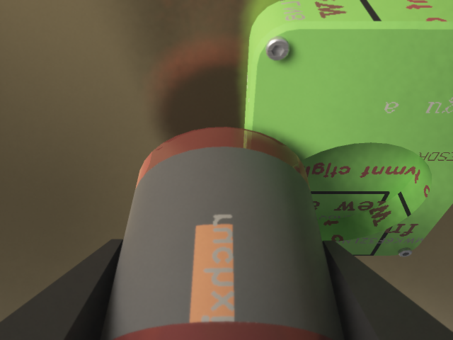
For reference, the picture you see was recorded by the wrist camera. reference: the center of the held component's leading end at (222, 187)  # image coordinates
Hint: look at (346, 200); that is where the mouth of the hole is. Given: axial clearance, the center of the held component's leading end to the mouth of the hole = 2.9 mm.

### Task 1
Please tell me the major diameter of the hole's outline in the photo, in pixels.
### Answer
166

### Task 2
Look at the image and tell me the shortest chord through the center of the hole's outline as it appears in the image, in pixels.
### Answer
93

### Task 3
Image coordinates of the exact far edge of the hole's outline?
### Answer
(344, 240)

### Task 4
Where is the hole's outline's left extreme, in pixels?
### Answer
(268, 211)

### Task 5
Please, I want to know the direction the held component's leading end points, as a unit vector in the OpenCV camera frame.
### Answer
[-0.01, -0.73, 0.69]

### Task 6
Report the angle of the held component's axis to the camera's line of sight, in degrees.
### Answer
50

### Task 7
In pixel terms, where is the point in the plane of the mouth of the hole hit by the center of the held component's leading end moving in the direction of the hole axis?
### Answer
(223, 180)

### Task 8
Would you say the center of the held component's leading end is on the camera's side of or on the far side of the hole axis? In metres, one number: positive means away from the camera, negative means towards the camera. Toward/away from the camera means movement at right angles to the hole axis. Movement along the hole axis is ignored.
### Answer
-0.021

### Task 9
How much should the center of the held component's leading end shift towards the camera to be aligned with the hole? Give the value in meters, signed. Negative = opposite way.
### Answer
-0.021
